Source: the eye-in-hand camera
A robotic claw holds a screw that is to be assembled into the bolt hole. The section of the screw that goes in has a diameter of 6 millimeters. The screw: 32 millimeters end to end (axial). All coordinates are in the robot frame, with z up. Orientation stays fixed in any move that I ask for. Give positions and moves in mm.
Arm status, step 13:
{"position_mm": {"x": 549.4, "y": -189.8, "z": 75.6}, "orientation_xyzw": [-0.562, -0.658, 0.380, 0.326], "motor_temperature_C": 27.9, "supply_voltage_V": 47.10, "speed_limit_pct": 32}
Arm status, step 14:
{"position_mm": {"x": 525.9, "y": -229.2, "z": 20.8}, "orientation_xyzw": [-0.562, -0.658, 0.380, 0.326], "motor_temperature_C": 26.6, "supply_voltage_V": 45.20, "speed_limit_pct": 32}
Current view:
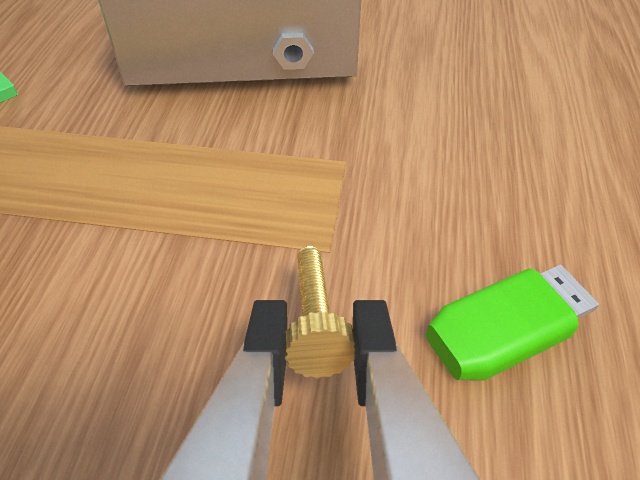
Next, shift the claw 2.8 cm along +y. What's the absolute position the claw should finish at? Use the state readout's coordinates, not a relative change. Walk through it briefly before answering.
Now at {"x": 525.9, "y": -229.2, "z": 20.8}
Move by {"x": 0.0, "y": 28.0, "z": 0.0}
x: 525.9 + 0.0 = 525.9
y: -229.2 + 28.0 = -201.2
z: 20.8 + 0.0 = 20.8
=> {"x": 525.9, "y": -201.2, "z": 20.8}

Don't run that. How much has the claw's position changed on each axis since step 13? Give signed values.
{"x": -23.5, "y": -39.4, "z": -54.8}

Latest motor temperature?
26.6 C
